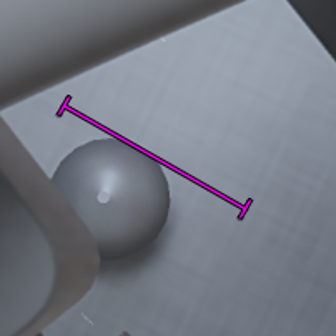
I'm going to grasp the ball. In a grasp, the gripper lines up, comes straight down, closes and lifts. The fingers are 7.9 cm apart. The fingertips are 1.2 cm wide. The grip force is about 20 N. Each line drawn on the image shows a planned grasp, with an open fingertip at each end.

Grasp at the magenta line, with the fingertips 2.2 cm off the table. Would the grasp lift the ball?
No
